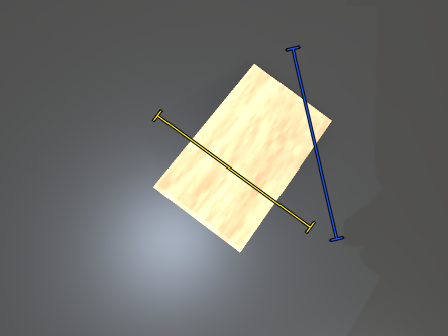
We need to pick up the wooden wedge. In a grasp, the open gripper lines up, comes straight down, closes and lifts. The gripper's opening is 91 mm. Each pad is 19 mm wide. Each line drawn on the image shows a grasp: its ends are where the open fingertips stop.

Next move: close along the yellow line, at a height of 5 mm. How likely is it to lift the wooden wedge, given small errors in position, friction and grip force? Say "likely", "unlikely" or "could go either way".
likely
